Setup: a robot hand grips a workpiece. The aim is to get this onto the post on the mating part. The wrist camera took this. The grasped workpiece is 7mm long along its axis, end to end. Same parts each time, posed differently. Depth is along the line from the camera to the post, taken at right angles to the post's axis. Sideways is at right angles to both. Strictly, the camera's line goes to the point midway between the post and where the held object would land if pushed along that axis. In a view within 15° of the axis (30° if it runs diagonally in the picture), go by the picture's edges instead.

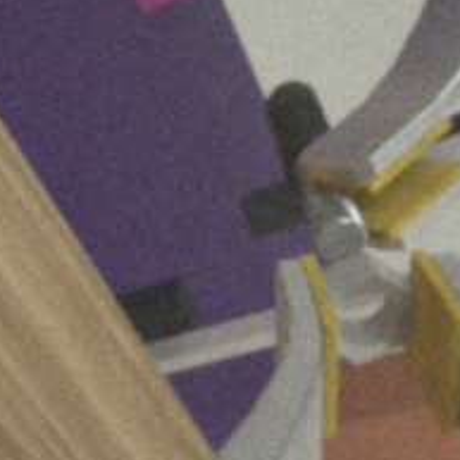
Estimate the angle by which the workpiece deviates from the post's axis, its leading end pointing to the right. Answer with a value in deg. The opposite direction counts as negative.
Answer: -3

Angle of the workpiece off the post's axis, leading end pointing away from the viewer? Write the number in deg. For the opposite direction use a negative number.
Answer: 0
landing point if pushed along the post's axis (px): (341, 255)

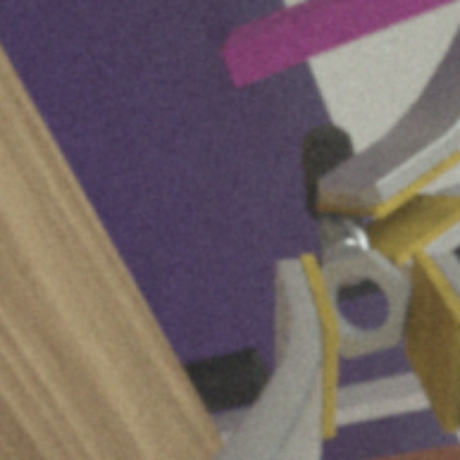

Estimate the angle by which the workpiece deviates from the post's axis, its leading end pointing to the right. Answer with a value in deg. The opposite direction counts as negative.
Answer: 12

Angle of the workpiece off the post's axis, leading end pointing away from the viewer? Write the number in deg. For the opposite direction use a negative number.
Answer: 21
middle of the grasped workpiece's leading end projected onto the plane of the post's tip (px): (358, 262)

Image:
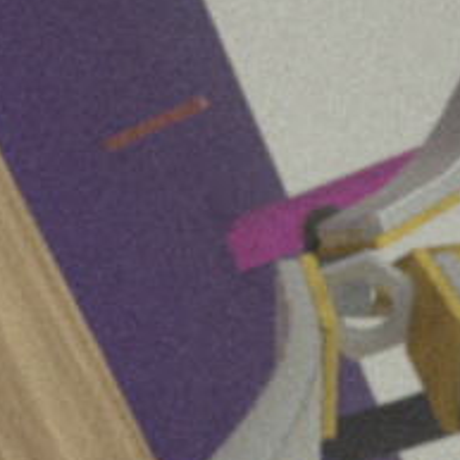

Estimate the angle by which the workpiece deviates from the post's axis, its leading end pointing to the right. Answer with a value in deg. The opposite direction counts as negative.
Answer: 7
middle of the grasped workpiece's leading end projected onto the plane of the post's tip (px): (358, 287)

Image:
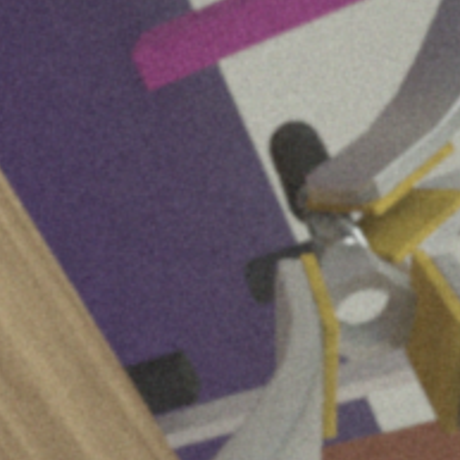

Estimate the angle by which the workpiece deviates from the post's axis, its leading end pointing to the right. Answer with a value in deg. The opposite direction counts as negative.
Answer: 0

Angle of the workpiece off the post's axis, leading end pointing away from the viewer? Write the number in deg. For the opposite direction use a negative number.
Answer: 0
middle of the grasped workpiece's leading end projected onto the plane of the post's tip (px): (347, 273)
